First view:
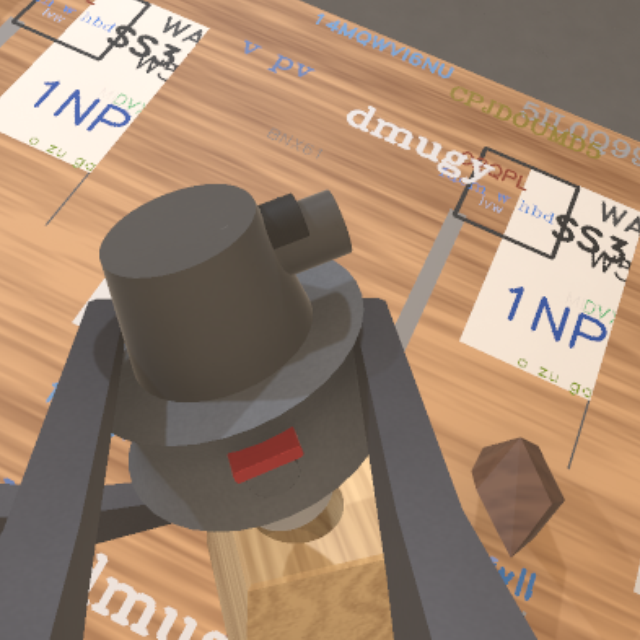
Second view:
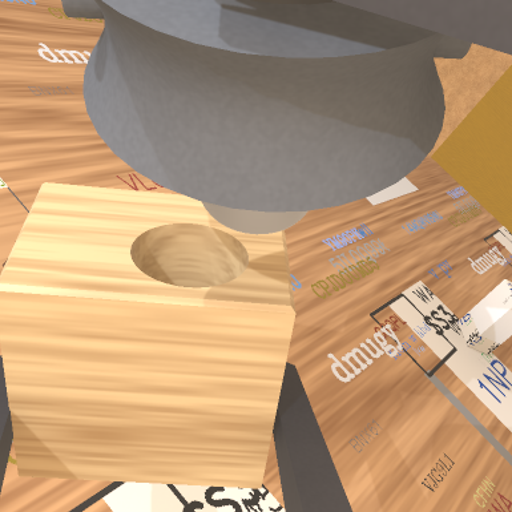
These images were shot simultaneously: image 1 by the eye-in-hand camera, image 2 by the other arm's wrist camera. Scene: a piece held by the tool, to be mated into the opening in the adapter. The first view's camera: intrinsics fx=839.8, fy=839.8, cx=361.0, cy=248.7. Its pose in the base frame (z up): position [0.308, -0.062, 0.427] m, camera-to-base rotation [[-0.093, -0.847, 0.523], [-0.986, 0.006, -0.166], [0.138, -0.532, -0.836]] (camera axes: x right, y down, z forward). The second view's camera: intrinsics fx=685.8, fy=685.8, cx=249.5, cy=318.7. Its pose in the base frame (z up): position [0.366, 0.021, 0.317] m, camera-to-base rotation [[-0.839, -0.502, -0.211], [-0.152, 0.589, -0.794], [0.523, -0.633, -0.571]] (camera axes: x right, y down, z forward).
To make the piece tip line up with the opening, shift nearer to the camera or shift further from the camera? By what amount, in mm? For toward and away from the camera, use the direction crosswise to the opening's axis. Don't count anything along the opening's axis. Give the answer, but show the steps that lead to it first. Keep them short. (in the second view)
The second view: tip at (255,193), opening at (190,253)
The first view: tip at (290,492), opening at (295,502)
Let g be the gap along the axis, d the offset away from the second view's camera, and s the offset to the right in the second view
s ≈ 9.5 mm
In the second view it looks 10.0 mm out along the axis: 0.84 g + 0.54 d - 0.03 s = 10.0
In the first view it looks -1.1 mm across the axis (right is positive): 0.97 d + 0.26 s = -1.1
Solving: g = 14.6 mm, d = -3.7 mm
Final answer: 3.7 mm further

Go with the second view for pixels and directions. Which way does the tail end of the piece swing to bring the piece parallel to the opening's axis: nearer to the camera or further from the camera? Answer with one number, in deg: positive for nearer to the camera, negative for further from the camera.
-18

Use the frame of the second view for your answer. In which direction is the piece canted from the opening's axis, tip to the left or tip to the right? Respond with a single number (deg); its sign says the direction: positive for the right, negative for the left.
3

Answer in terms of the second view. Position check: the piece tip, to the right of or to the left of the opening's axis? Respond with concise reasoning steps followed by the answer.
Tip at (255,193), opening at (190,253)
Gap along the axis ≈ 14.5 mm
Pushed straight in, it lands at (245,271)
Its miss has a component of 56.6 px to the right
Scale that way ≈ 5.95 px/mm
Offset = 56.6 / 5.95 = 9.5 mm
Final answer: right

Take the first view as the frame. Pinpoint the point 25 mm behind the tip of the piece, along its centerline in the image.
(250,398)

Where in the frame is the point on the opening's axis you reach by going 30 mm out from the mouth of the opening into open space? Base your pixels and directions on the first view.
(302,393)

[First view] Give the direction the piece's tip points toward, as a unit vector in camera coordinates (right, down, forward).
[0.23, 0.80, 0.55]

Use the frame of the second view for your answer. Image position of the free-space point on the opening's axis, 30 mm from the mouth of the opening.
(203,77)

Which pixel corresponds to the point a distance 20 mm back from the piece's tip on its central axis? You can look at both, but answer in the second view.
(265,82)

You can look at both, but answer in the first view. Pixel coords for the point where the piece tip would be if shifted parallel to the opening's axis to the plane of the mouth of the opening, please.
(287,543)
